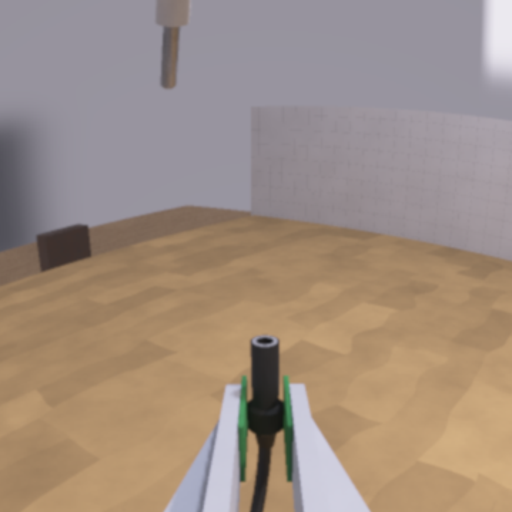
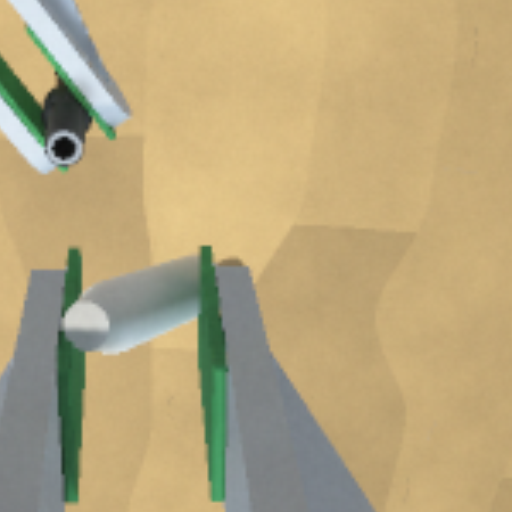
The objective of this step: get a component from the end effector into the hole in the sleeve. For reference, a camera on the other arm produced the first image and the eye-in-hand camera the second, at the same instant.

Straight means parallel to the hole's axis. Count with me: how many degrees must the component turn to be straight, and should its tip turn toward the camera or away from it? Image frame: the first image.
27.6 degrees, toward the camera.

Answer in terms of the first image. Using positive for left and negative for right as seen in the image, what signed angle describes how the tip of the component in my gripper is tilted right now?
6.0°

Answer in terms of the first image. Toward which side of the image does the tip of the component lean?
Left

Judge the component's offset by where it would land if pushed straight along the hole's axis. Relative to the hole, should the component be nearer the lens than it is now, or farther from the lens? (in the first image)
Nearer

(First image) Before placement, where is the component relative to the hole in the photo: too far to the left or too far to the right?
It's too far to the left.

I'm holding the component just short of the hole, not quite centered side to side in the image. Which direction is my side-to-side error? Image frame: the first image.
Leftward.

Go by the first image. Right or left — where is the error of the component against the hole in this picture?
Left
